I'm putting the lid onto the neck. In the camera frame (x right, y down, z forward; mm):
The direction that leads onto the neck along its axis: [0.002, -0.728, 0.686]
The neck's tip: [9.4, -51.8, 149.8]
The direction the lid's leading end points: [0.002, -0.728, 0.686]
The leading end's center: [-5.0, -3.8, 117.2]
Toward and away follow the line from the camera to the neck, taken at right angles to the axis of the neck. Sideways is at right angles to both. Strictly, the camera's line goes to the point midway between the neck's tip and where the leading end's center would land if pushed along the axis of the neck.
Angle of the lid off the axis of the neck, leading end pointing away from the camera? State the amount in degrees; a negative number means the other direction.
0.0

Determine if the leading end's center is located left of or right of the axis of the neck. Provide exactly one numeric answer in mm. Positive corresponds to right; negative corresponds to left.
-14.5

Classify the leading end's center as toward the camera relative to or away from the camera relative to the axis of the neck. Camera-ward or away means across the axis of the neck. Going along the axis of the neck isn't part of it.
Away
